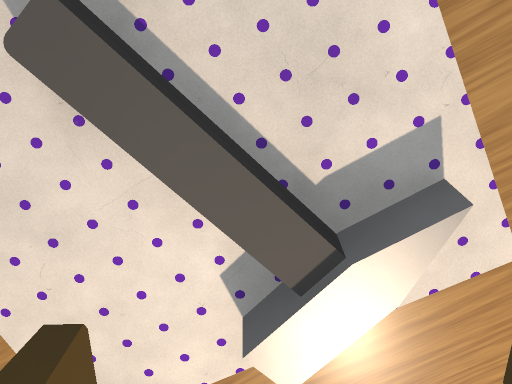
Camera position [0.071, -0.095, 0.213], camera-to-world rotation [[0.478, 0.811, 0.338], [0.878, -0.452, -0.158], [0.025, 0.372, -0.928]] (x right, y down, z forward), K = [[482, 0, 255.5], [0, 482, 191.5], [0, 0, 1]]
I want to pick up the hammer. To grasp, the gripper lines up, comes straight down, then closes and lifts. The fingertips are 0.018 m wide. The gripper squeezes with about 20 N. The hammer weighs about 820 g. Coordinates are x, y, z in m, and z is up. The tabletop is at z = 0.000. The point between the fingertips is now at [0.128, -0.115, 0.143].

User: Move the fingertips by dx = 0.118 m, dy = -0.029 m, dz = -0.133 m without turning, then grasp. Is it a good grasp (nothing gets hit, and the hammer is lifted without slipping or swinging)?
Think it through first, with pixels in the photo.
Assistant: Open fingertips: [252, 361] and [395, 358]
Their height above the table: 0.010 m
Way in: clear.
The fingers overlap it by 0.022 m from their tips.
They meet a corner or a slope.
That's too steep for friction to hold.
Answer: No

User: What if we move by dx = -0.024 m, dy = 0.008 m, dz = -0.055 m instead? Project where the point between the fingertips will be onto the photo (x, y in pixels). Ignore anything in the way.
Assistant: [268, 140]

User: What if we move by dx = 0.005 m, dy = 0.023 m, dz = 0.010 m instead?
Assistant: [455, 363]

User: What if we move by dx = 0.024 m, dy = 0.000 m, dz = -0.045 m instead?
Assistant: [321, 304]
